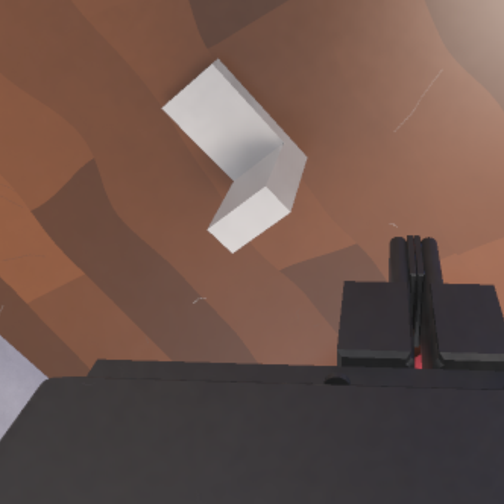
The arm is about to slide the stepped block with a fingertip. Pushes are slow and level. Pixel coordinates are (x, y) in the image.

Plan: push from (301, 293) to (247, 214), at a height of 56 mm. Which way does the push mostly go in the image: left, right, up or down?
up

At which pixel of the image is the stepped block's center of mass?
(248, 165)

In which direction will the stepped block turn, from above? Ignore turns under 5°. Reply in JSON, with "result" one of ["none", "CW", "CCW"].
{"result": "none"}
